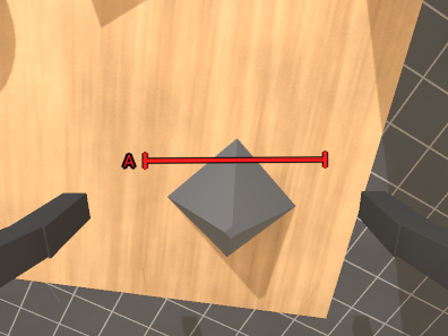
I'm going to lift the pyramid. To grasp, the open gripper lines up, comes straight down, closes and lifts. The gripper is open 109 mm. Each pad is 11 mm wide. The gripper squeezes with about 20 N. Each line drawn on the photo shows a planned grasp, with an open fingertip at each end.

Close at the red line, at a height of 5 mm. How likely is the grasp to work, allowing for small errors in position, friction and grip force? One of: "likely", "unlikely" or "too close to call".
unlikely
